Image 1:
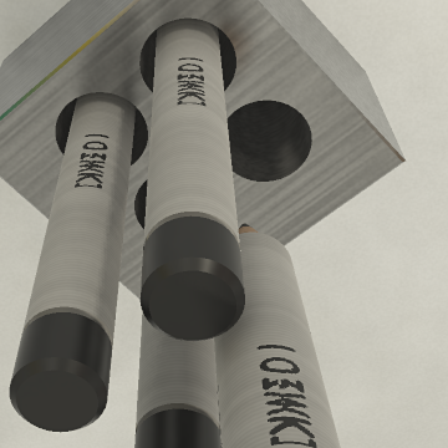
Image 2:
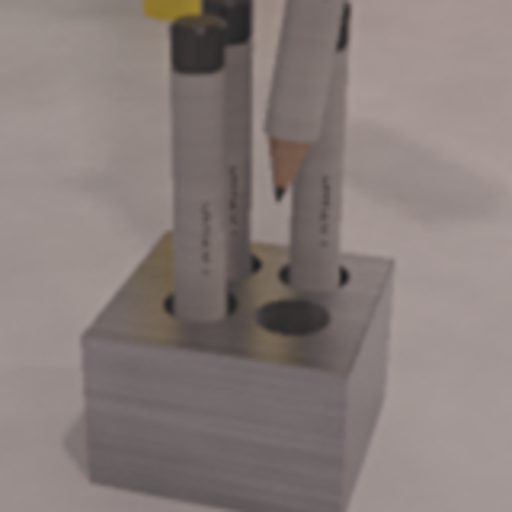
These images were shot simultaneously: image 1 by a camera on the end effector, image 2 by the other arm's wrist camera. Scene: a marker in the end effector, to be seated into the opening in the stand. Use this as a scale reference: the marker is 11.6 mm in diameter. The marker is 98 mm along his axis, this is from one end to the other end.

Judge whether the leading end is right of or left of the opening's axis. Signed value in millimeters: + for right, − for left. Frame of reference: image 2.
-4
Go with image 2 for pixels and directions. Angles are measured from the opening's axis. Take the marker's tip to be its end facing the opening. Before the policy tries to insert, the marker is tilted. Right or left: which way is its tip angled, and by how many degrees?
Left, 8.8 degrees
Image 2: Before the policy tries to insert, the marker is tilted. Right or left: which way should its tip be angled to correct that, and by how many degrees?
Right, 8.8 degrees
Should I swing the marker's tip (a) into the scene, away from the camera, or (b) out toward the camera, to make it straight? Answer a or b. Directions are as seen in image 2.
a
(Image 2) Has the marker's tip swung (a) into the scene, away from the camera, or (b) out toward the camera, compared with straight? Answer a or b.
b
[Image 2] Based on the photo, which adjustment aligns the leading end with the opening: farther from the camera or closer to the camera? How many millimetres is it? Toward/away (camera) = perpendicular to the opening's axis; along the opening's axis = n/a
closer, 4 mm
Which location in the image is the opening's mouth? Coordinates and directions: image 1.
(265, 141)
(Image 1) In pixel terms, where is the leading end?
(244, 226)
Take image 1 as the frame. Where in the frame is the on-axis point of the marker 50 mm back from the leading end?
(276, 428)
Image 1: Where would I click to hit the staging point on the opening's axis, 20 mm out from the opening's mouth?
(275, 202)
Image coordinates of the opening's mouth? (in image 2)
(292, 317)
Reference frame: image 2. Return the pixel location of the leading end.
(277, 201)
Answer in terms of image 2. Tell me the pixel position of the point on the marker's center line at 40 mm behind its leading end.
(312, 12)
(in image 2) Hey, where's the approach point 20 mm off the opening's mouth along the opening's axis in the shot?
(294, 234)
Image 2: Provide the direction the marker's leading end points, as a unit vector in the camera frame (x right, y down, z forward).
[-0.13, 0.92, 0.37]
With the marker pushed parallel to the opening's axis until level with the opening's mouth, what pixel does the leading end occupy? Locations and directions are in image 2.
(275, 307)
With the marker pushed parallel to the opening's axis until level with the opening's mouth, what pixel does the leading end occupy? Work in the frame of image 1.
(235, 145)
